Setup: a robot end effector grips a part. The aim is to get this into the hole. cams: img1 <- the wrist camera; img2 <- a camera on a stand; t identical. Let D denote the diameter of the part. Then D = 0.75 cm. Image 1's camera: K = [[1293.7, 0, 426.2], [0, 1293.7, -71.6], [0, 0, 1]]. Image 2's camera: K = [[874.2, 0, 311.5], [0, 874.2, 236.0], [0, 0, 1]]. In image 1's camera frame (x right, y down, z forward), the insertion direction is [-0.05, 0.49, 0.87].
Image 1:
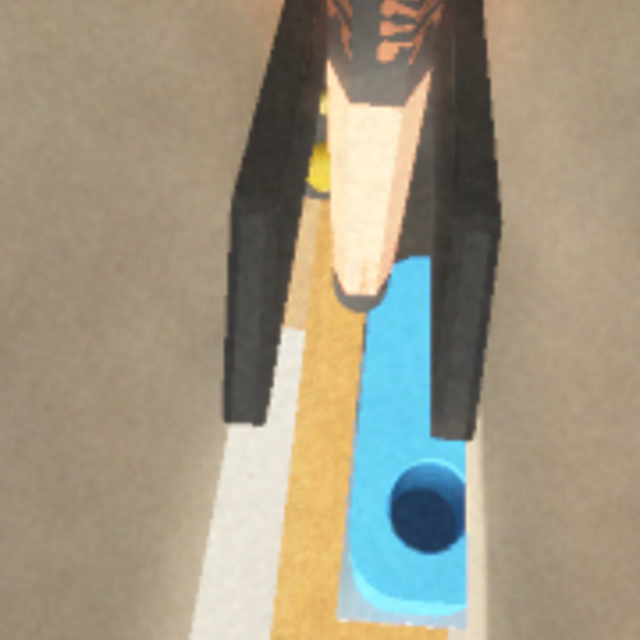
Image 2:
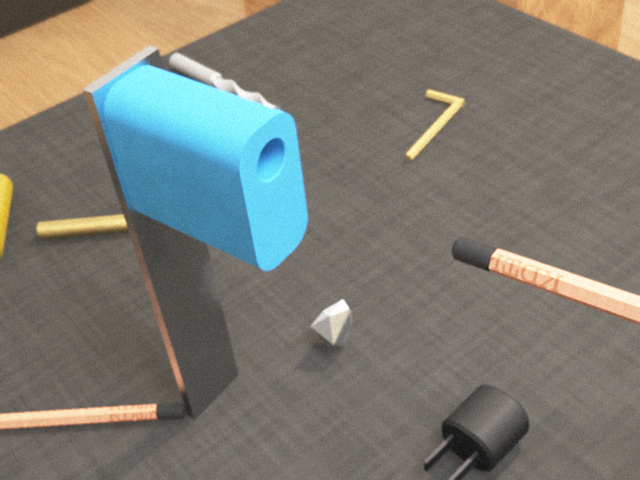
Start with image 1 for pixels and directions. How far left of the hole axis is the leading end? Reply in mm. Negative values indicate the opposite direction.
12
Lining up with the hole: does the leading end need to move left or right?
Right
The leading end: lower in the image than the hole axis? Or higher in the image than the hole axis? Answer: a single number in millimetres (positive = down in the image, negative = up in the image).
-22
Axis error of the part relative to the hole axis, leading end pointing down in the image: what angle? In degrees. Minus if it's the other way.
-5
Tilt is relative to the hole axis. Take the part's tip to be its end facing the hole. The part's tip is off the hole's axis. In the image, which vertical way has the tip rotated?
Up
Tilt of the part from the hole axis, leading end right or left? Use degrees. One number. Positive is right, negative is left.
-1
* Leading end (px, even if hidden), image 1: (360, 285)
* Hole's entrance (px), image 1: (430, 505)
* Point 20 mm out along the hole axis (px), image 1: (436, 492)
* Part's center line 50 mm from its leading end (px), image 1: (368, 199)
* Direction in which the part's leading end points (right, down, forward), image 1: [-0.06, 0.42, 0.90]
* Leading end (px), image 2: (456, 247)
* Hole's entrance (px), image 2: (271, 160)
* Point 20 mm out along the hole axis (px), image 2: (323, 179)
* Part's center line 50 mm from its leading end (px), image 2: (615, 302)
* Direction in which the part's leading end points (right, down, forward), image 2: [-0.77, -0.29, 0.56]
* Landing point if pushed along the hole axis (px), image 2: (304, 187)
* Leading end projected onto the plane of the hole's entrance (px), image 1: (360, 370)
